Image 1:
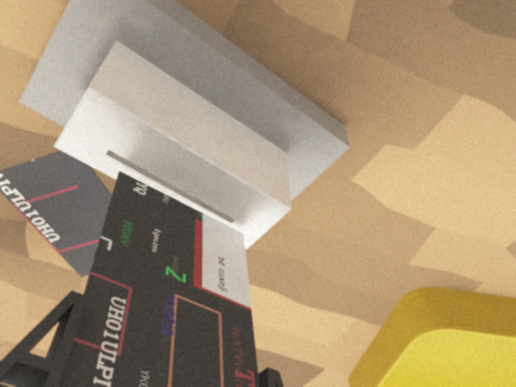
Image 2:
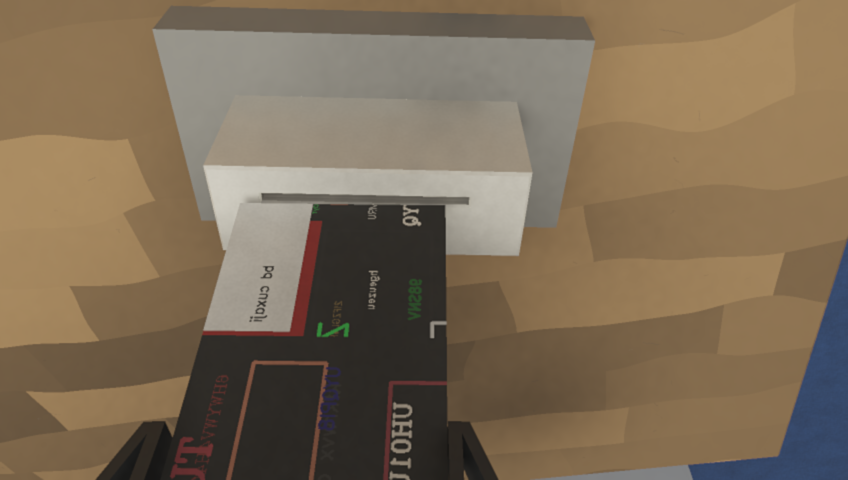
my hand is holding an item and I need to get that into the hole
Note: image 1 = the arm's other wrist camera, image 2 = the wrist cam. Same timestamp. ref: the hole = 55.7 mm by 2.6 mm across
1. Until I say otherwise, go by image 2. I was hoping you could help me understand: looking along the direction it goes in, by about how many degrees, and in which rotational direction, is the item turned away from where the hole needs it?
2° counterclockwise
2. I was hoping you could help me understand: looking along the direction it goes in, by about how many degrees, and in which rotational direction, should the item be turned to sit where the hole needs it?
2° clockwise
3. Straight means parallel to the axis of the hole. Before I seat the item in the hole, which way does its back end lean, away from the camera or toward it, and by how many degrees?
Away from the camera, by 8 degrees.
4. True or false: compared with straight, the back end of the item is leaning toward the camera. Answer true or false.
false
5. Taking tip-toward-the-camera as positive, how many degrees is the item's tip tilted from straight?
8 degrees
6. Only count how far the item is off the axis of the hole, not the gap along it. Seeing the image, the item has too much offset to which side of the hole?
The left
